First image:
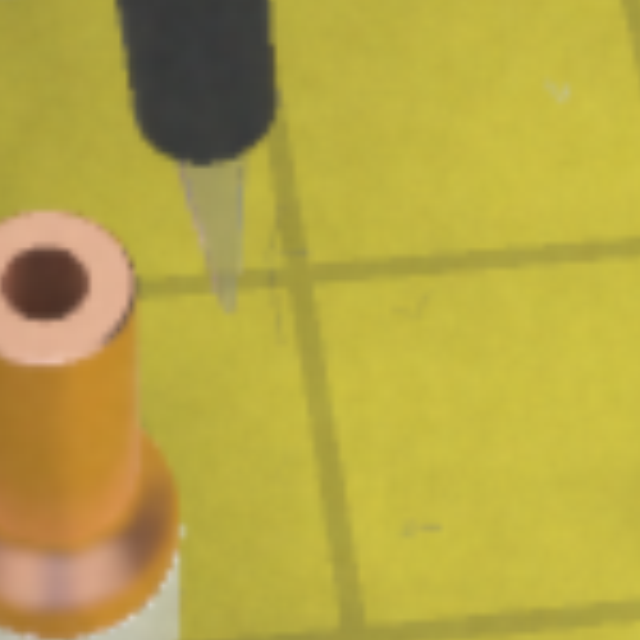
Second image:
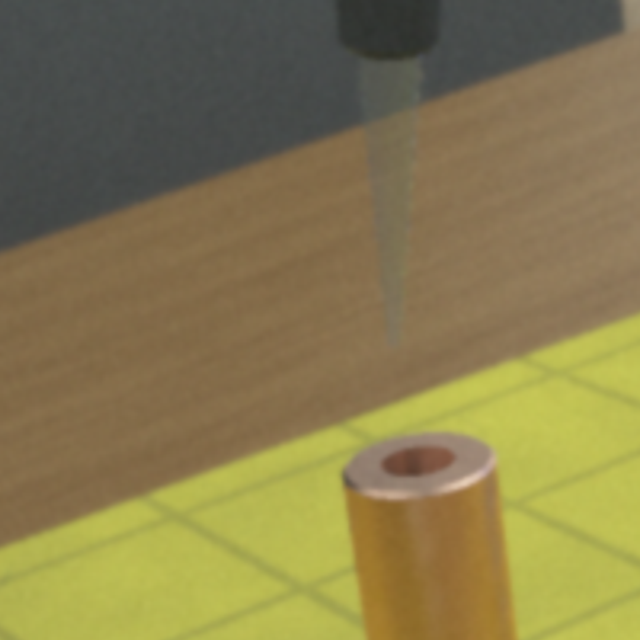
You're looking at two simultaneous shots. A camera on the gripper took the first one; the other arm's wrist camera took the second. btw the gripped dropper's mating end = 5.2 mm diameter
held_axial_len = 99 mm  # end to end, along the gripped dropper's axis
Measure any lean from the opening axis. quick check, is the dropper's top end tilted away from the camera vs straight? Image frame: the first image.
no
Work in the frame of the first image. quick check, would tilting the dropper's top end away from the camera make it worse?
no
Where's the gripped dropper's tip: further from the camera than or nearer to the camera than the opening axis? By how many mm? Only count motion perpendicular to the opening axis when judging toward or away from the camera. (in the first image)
nearer, 5.0 mm
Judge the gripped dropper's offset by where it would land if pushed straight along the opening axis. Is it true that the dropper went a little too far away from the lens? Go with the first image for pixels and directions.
No
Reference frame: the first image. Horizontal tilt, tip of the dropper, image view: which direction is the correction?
Left
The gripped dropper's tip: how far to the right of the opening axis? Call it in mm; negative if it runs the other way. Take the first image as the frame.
+12.3
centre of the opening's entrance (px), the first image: [45, 283]
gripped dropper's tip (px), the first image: [228, 306]
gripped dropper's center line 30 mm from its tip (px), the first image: [201, 68]
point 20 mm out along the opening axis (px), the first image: [37, 113]
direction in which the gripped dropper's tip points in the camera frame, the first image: [0.06, 0.40, 0.91]
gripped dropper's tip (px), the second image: [394, 345]
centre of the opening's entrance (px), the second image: [418, 461]
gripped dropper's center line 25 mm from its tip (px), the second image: [389, 52]
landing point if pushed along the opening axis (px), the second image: [402, 402]
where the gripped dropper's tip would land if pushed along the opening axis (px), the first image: [225, 346]
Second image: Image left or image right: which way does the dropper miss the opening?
Image left
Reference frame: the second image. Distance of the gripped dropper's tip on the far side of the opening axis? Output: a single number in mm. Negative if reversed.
+13.2
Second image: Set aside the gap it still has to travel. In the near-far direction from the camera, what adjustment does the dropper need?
Move it nearer the camera.
